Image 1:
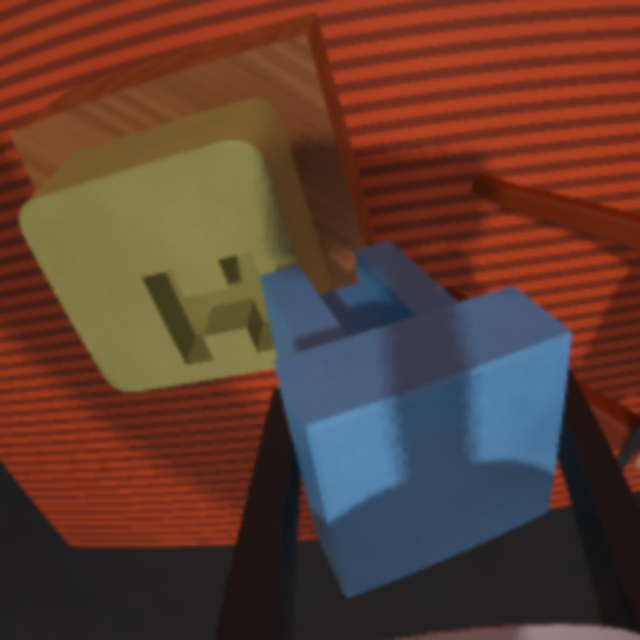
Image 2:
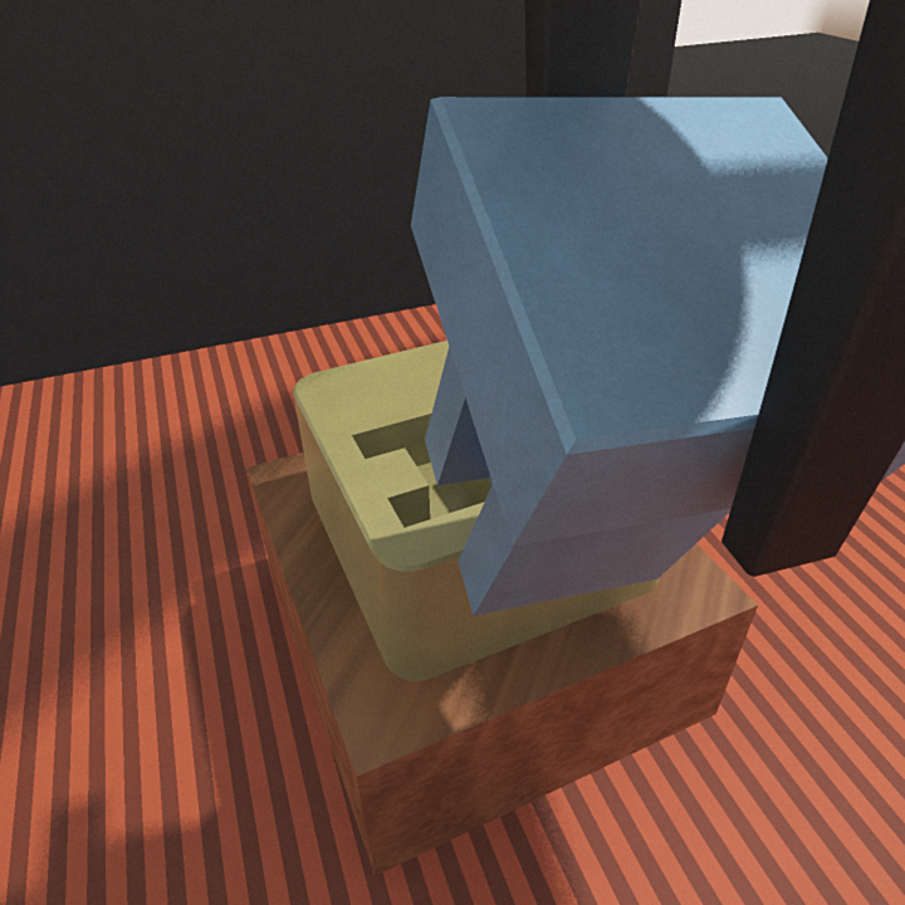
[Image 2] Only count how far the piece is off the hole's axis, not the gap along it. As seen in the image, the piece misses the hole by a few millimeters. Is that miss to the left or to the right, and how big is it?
To the right, 21.6 mm

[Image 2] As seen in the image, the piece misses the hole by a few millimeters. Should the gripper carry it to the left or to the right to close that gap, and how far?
To the left, 21.6 mm

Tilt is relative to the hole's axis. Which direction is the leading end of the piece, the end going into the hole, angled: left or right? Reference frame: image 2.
left

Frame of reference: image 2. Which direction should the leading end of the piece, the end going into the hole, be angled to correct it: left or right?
right

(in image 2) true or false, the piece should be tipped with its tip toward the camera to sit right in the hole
true

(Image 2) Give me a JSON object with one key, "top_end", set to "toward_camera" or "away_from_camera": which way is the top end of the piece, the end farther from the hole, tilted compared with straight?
{"top_end": "toward_camera"}

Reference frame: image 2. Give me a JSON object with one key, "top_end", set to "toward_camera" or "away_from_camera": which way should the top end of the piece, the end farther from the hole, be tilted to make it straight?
{"top_end": "away_from_camera"}

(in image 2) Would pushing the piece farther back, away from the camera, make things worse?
No

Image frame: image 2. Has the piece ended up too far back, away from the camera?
No

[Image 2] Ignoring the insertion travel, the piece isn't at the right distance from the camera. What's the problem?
It's too close to the camera.

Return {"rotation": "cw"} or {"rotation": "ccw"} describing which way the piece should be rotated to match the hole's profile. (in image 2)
{"rotation": "ccw"}

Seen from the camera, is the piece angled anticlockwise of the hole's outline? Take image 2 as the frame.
No
